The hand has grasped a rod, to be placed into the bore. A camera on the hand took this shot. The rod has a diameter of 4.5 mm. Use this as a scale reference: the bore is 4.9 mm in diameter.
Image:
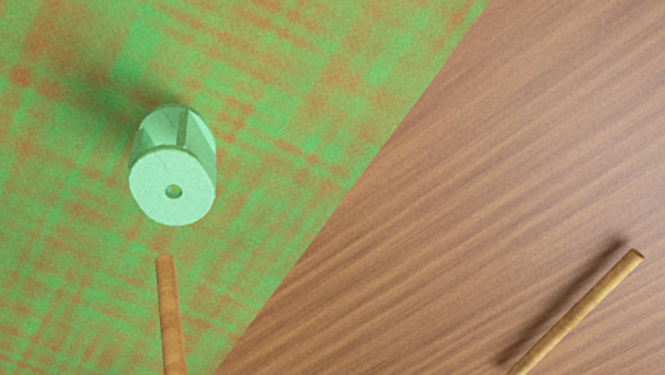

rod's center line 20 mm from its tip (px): (171, 323)
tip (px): (164, 261)
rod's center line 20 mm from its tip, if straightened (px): (157, 323)
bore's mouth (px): (173, 191)
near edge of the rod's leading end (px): (165, 253)

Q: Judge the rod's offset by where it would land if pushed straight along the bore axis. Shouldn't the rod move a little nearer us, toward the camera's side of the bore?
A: No

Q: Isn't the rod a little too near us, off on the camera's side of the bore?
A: Yes
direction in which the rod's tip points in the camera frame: [-0.09, -0.50, 0.86]
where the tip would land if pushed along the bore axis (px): (174, 181)
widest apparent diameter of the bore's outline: 18 px
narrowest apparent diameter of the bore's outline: 15 px
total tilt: 8°
